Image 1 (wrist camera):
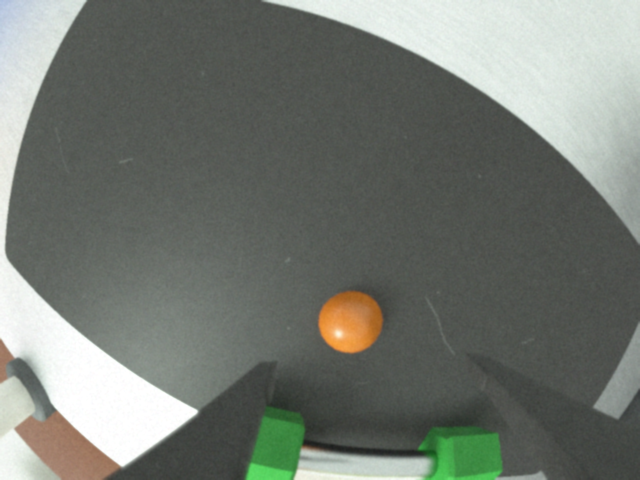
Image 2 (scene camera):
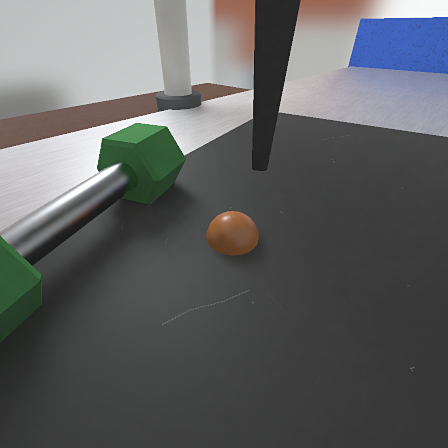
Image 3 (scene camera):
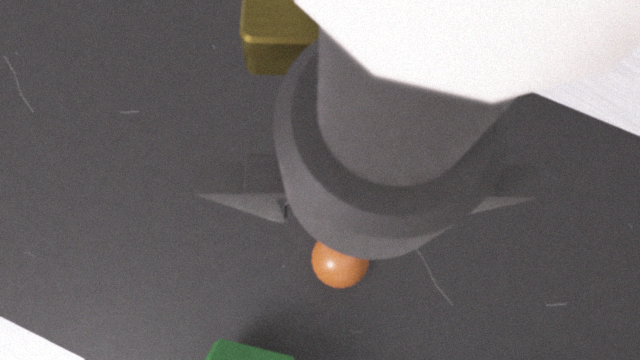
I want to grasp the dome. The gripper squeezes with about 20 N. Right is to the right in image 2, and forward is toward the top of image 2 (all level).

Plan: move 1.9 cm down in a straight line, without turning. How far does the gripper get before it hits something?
All the way
